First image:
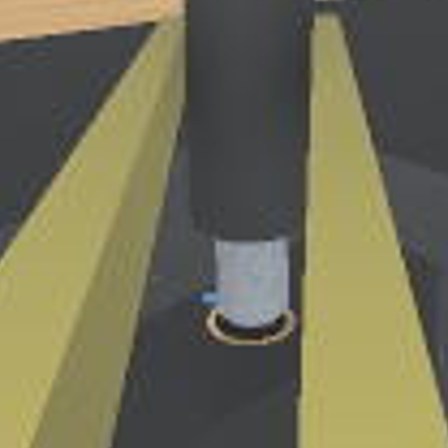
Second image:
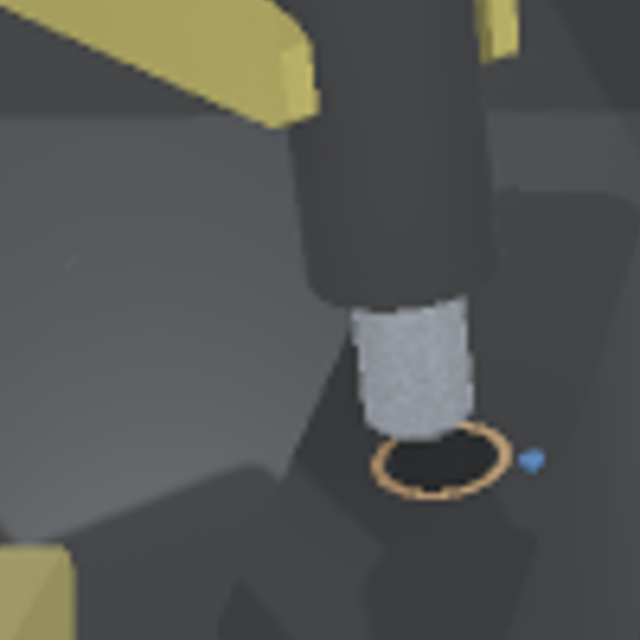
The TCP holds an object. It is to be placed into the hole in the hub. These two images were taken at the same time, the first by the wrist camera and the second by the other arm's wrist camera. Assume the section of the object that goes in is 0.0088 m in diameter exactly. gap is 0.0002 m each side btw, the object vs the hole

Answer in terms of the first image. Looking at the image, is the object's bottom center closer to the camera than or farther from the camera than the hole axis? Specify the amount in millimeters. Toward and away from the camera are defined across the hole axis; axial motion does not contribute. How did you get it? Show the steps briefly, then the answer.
The first image: bottom at [252, 313], hole at [251, 320]
The second image: bottom at [421, 423], hole at [441, 459]
Let g be the gap along the axis, d the offset away from the first image's camera, and s the offset to the right in the first image
s ≈ 0.2 mm
In the first image it looks 0.8 mm out along the axis: 0.87 g + 0.5 d = 0.8
In the second image it looks 3.1 mm out along the axis: 0.84 g - 0.47 d - 0.26 s = 3.1
Solving: g = 2.4 mm, d = -2.5 mm
Answer: 2.5 mm closer
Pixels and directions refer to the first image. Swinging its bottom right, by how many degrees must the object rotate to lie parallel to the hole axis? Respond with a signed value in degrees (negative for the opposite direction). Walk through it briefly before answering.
Bottom at [252, 313]
30 mm back along its center line: [250, 86]
If it were straight, that would be at [255, 81]
The difference has a component of 5.2 px left
At about 8.24 px/mm, that's 5.2 / 8.24 = 0.6 mm
Its rear end leans asin(0.6 / 30) = 1° that way, so its bottom points right
Answer: -1
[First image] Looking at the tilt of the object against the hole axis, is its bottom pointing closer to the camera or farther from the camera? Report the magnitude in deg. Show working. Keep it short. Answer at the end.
Bottom at [252, 313]
30 mm back along its center line: [250, 86]
If it were straight, that would be at [255, 81]
The difference has a component of 4.9 px closer to the camera
At about 3.0 px/mm, that's 4.9 / 3.0 = 1.6 mm
Its rear end leans asin(1.6 / 30) = 3° that way, so its bottom points farther from the camera
Answer: 3 deg farther
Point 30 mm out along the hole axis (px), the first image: [253, 92]
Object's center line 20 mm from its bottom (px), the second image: [395, 197]
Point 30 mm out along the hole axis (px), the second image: [407, 127]
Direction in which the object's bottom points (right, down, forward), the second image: [0.08, 0.94, 0.33]
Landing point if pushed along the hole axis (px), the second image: [423, 448]
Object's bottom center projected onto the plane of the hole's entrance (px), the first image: [252, 331]
